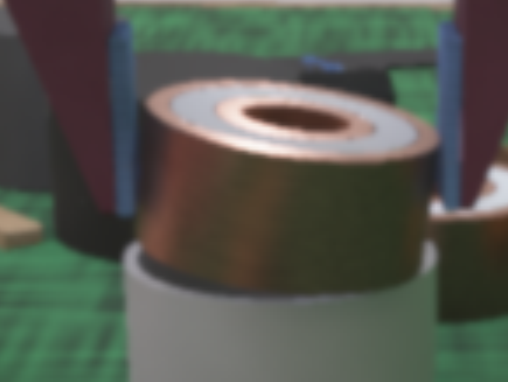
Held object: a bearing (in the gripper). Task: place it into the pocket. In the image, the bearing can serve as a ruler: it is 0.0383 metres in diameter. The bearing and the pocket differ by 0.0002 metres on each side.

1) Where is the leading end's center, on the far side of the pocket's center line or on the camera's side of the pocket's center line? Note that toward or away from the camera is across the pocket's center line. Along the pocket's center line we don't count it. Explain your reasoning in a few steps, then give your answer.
Leading end at [280, 245], pocket at [281, 253]
Gap along the axis ≈ 2.7 mm
Pushed straight in, it lands at [281, 264]
Its miss has a component of 10.8 px towards the camera
Scale that way ≈ 2.21 px/mm
Offset = 10.8 / 2.21 = 4.9 mm
Final answer: camera's side

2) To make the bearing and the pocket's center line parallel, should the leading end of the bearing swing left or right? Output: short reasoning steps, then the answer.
Leading end at [280, 245]
10 mm back along its center line: [289, 173]
If it were straight, that would be at [279, 172]
The difference has a component of 10.0 px right
At about 7.68 px/mm, that's 10.0 / 7.68 = 1.3 mm
Its rear end leans asin(1.3 / 10) = 7° that way, so its leading end points left
Final answer: right

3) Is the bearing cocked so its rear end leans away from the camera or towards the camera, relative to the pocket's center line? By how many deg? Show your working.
If it were straight, the bearing would be seen about 73° from end-on
It's seen about 72° from end-on
Its rear end leans 73 - 72 = 1° towards the camera, so its leading end points away from the camera
Final answer: towards, 1°

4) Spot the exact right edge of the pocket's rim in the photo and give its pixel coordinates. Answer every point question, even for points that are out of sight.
[423, 251]

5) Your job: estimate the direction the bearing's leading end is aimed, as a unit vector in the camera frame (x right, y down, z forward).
[-0.15, 0.94, 0.32]

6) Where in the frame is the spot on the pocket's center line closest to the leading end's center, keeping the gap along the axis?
[281, 235]
